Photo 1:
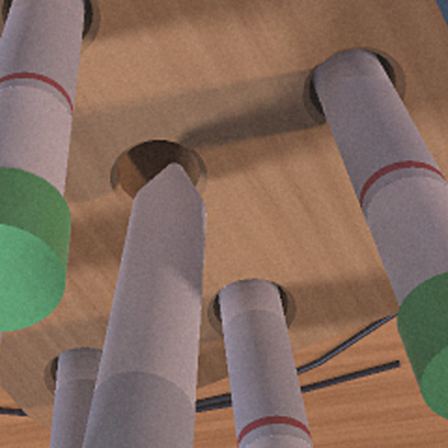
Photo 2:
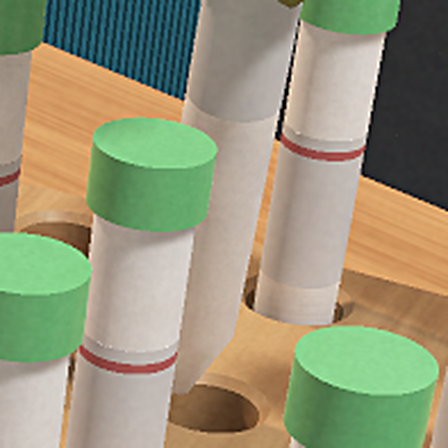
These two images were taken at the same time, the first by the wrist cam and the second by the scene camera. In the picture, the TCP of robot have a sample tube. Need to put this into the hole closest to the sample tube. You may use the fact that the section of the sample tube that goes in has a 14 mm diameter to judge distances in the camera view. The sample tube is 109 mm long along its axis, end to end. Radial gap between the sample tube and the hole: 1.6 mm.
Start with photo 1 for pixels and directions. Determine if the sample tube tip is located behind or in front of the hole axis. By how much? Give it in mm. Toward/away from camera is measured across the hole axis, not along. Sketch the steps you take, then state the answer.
Photo 1: tip at (174, 170), hole at (158, 178)
Photo 2: tip at (179, 387), hole at (207, 401)
Let g be the gap along the axis, d the offset away from photo 1's camera, and s the offset to the right in photo 1
s ≈ 3.4 mm
In photo 1 it looks -1.4 mm out along the axis: 0.66 g + 0.75 d - 0.01 s = -1.4
In photo 2 it looks -4.9 mm across the axis (right is positive): 0.67 d - 0.74 s = -4.9
Solving: g = 2.0 mm, d = -3.6 mm
Answer: 3.6 mm in front
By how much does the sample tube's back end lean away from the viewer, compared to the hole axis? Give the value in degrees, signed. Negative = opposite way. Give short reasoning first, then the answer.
If it were straight, the sample tube would be seen about 41° from end-on
It's seen about 36° from end-on
Its back end leans 41 - 36 = 5° toward the viewer, so its tip points away from the viewer
Answer: -5
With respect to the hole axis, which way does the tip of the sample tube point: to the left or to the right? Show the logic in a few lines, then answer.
Tip at (174, 170)
50 mm back along its center line: (146, 387)
If it were straight, that would be at (194, 411)
The difference has a component of 46.1 px to the left
At about 7.07 px/mm, that's 46.1 / 7.07 = 6.5 mm
Its back end leans asin(6.5 / 50) = 7° that way, so its tip points to the right
Answer: Right
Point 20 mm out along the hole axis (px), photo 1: (162, 254)
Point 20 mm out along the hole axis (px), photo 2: (225, 289)
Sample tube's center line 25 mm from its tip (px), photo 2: (203, 258)
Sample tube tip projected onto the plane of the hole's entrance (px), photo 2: (177, 398)
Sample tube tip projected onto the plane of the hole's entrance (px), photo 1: (174, 163)
